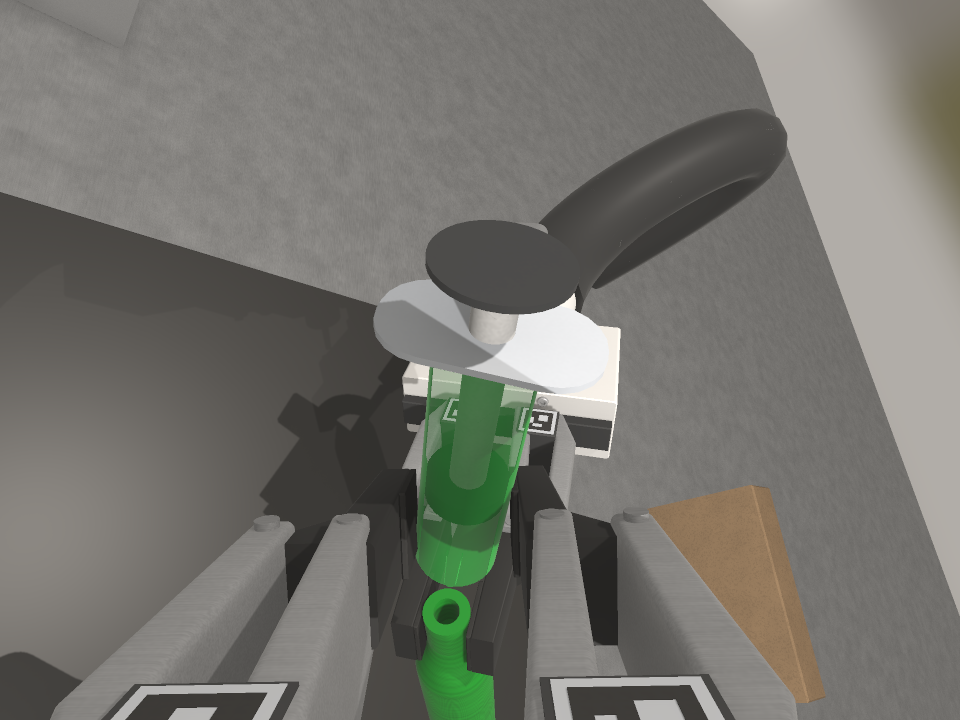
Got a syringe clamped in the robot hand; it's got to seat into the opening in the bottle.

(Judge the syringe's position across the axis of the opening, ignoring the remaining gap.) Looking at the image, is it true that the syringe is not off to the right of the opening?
No

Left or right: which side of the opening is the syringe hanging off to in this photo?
right

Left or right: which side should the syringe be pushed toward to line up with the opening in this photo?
left

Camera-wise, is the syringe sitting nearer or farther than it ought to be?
nearer

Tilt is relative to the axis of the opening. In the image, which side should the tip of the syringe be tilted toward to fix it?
Right

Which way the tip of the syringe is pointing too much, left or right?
It points too much to the left.

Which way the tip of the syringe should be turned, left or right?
It should be turned to the right.
